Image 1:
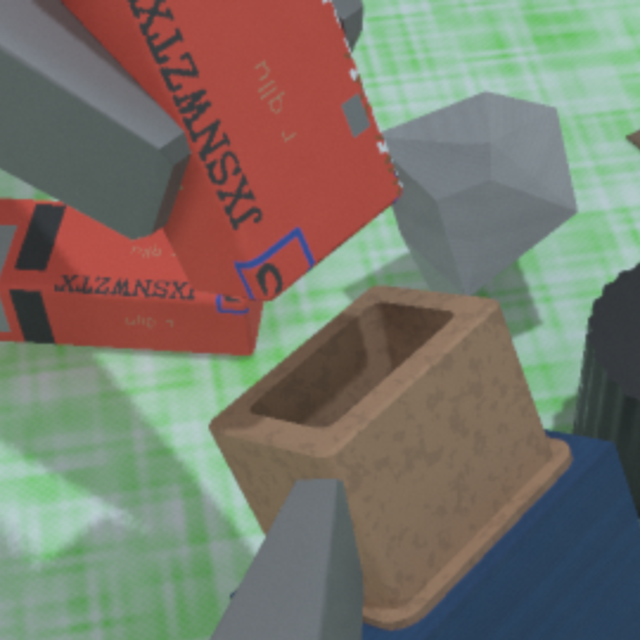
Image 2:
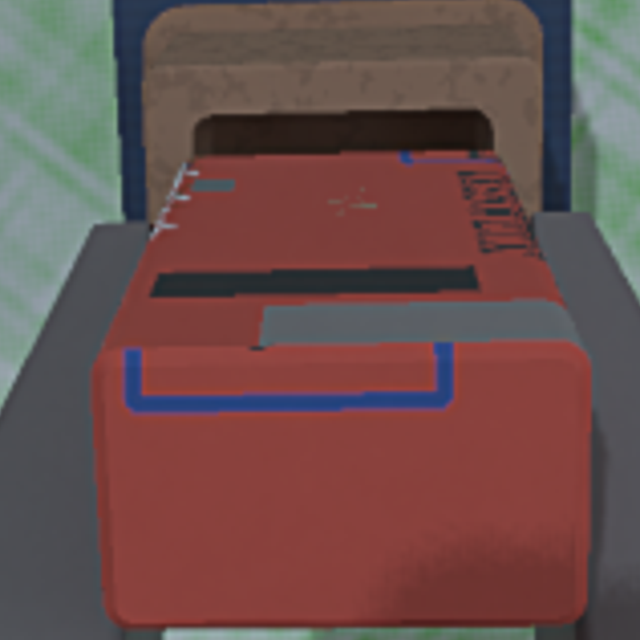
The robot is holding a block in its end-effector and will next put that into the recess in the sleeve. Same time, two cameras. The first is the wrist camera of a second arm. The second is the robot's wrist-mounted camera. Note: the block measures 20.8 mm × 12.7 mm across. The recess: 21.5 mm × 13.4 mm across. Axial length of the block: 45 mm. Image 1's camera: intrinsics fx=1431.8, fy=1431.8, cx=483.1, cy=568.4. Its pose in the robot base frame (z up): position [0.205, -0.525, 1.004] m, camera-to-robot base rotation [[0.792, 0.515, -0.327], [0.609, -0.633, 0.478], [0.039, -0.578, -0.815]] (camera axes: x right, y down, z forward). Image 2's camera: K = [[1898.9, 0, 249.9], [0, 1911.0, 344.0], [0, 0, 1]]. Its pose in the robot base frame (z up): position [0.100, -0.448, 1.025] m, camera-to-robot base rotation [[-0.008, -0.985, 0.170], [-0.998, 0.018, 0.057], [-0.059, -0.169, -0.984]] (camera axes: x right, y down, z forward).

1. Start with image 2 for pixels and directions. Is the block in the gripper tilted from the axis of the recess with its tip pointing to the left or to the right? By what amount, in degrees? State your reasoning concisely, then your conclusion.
Tip at x=342, y=249
30 mm back along its center line: x=341, y=387
If it were straight, that would be at x=340, y=389
The difference has a component of 1.0 px to the right
At about 20.22 px/mm, that's 1.0 / 20.22 = 0.0 mm
Its tail end leans asin(0.0 / 30) = 0° that way
So: 0°
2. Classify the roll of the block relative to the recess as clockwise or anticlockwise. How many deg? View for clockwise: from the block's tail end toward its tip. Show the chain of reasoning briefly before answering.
Across its tip, its midline runs from x=192, y=252 to x=494, y=246
Matched to the recess, that would run from x=192, y=252 to x=494, y=246
So it's rolled about 0°
So: 0°
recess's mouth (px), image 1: x=352, y=361
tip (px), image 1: x=300, y=243
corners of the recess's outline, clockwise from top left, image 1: x=243, y=411, x=374, y=300, x=460, y=312, x=326, y=430
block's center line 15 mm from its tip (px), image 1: x=239, y=103
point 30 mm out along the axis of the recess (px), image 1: x=235, y=95
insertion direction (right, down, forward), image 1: [0.31, 0.74, 0.59]
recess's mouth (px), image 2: x=343, y=204
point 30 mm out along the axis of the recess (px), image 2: x=341, y=314
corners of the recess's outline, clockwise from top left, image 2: x=190, y=114, x=493, y=107, x=493, y=291, x=198, y=297
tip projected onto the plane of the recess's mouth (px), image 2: x=343, y=203
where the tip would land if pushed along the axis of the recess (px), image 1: x=352, y=361
